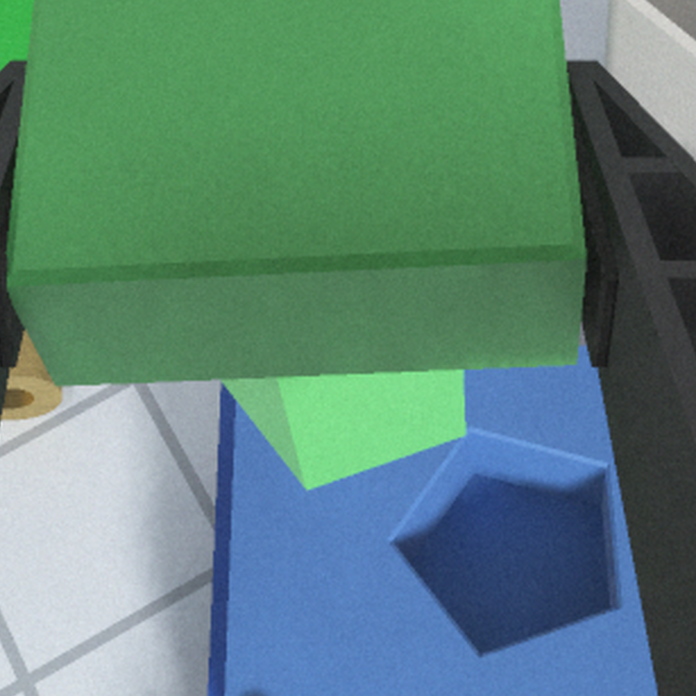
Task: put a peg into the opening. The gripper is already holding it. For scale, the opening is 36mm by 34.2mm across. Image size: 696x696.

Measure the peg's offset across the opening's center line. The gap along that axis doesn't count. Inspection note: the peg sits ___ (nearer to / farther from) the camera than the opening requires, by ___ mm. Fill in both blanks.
Farther from, 3.6 mm
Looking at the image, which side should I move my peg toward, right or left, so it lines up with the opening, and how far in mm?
Right, 19.8 mm
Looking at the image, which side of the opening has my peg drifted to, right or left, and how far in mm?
Left, 19.8 mm
